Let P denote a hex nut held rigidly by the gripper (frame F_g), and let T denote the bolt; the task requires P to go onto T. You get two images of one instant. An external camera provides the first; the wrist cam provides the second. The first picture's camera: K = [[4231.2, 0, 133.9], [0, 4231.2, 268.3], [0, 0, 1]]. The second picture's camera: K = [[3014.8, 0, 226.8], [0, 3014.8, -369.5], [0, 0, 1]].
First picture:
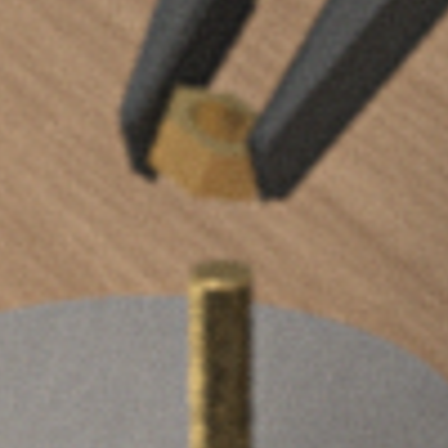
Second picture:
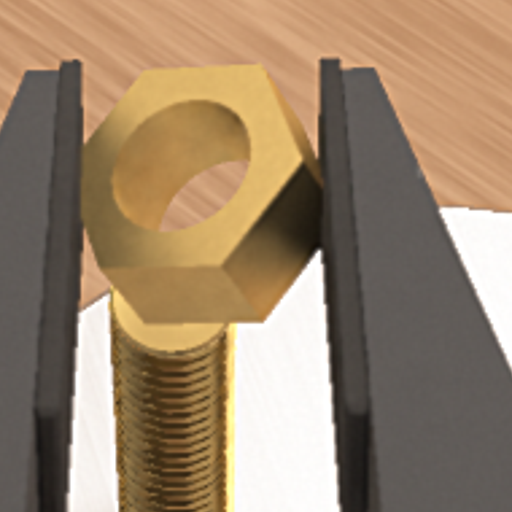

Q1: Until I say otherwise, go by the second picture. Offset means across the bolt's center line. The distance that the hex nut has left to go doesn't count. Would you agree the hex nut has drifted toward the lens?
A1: Yes

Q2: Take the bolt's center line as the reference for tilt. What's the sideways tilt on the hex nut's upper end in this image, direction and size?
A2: Left, 21.9°
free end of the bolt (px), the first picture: (221, 271)
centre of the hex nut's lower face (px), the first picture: (204, 168)
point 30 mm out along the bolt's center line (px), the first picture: (220, 81)
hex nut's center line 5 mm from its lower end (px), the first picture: (215, 141)
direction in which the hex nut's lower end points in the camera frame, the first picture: [-0.32, 0.78, 0.53]
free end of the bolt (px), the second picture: (172, 298)
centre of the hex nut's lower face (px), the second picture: (226, 224)
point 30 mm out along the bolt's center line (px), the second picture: (168, 72)
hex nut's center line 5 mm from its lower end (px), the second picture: (200, 189)
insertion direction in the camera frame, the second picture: [0.00, 0.68, 0.73]
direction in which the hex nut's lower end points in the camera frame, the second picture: [0.37, 0.63, 0.68]
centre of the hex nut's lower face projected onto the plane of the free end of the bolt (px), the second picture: (225, 328)
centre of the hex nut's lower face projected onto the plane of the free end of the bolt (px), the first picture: (204, 260)

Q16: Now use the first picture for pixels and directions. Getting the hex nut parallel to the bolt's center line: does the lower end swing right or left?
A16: right

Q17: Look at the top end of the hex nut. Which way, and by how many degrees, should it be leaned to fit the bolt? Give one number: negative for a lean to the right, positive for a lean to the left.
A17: +19.6°
